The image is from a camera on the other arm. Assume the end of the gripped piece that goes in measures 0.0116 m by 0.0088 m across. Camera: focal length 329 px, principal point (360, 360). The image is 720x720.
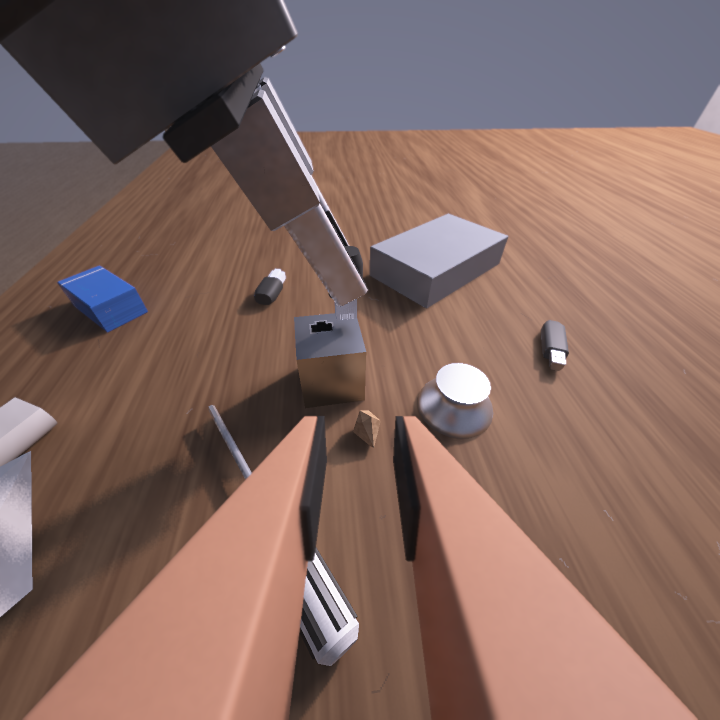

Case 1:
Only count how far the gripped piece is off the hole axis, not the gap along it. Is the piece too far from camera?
Yes
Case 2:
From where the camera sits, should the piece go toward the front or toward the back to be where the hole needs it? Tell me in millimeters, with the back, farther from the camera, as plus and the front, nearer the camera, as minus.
-1.7 mm
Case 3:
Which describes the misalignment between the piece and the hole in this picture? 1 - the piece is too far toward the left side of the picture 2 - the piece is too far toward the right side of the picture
2
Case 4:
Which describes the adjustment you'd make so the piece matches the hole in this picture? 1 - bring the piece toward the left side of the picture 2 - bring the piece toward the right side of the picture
1
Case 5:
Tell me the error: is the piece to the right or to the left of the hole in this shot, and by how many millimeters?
To the right, 14.1 millimeters
